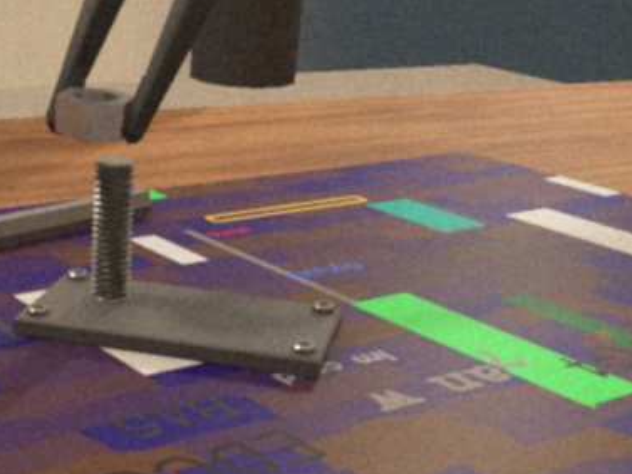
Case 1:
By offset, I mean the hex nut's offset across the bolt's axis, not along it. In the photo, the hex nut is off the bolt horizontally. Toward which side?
The left side
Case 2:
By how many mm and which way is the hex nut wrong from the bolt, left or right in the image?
6.2 mm left
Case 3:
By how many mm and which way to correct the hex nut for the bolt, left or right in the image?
6.2 mm right
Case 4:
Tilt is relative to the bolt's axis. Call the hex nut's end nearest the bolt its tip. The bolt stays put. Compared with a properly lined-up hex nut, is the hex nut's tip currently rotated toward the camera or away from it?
The tip is rotated 3° away from the camera.
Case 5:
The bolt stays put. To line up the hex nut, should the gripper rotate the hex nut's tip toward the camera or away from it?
Rotate the tip 3° toward the camera.
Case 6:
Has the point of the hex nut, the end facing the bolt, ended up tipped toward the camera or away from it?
Away from it
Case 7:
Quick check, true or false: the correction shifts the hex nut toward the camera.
False
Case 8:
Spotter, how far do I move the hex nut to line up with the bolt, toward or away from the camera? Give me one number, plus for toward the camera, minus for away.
-7.3 mm
